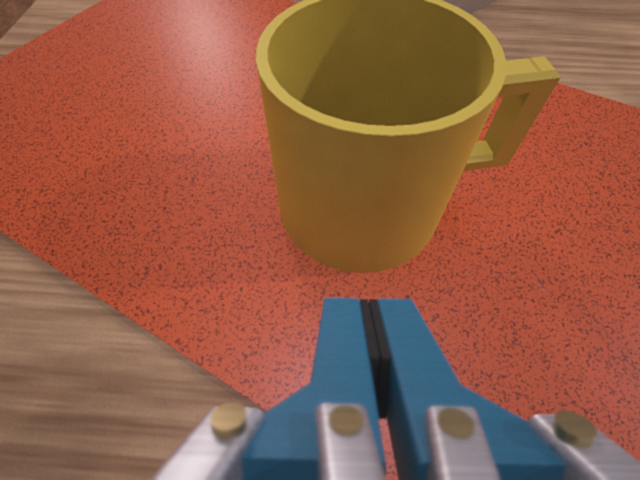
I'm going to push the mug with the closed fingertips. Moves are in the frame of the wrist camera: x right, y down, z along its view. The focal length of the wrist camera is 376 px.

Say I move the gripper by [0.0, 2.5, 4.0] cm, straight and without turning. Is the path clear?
Yes.

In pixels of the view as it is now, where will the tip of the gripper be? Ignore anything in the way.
[352, 372]

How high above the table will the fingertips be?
1.5 cm

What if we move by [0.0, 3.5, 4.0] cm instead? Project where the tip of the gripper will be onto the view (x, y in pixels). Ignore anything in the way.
[352, 402]

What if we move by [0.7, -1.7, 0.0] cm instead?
[395, 250]

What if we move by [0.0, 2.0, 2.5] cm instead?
[356, 373]
